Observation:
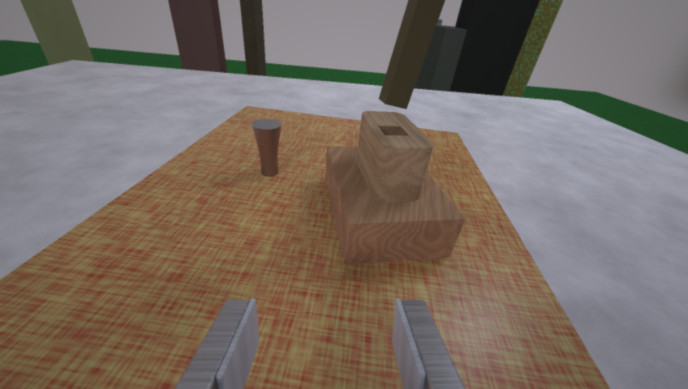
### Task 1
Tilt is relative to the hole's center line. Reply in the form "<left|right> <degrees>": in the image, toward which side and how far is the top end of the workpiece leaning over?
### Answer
right 8
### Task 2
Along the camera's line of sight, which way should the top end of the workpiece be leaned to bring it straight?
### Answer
Toward the camera
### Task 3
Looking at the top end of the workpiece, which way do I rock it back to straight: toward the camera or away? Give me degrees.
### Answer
Toward the camera, 7°
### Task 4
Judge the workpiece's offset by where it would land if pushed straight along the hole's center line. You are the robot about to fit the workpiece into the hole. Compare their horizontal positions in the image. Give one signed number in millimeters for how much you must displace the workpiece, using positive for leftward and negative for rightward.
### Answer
-3.9 mm
